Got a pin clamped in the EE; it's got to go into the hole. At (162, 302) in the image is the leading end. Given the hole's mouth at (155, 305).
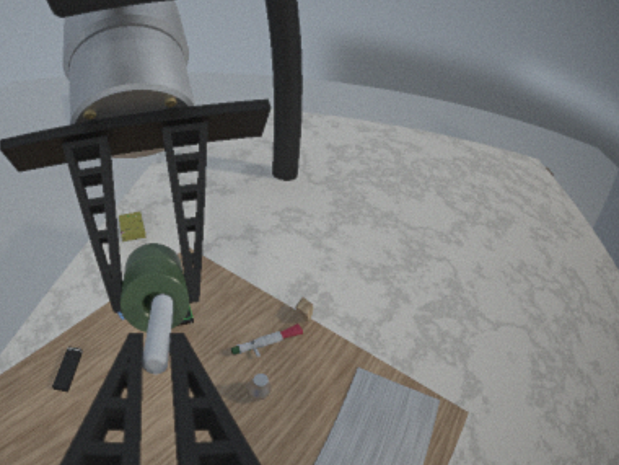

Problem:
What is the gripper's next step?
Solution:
Tilt the pin's tail end 6° right, pivoting on its leading end. Shift the pin 2.8 mm left and 3.2 mm away from the camera. Then guide it straight in.
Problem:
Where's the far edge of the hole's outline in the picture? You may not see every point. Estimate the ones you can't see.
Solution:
(155, 316)
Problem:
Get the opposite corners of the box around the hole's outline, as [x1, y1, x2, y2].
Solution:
[141, 293, 168, 316]
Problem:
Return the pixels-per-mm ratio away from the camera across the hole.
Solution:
2.4
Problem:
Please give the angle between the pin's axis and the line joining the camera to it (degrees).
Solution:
30
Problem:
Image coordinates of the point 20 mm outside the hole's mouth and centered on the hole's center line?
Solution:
(156, 337)
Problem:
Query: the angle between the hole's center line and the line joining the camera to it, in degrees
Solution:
30
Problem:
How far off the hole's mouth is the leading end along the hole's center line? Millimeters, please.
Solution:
3.8 mm
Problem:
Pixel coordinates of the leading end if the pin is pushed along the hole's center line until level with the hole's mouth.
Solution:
(162, 296)
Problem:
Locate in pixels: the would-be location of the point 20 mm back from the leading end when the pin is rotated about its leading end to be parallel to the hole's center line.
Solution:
(165, 335)
